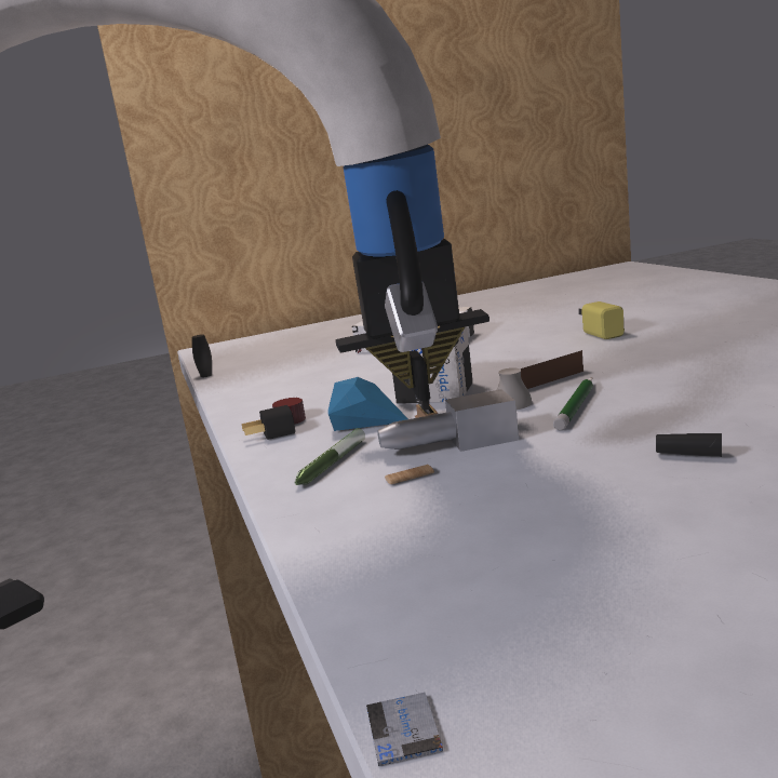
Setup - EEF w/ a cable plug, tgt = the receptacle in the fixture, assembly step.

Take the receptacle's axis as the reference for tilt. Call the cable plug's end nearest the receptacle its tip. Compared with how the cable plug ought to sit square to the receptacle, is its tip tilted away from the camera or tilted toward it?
Away from the camera
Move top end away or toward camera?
away
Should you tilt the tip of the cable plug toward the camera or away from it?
toward
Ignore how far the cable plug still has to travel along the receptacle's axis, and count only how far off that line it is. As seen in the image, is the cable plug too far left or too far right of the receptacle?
Too far left
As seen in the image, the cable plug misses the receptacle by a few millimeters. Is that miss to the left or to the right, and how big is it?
To the left, 2.8 mm
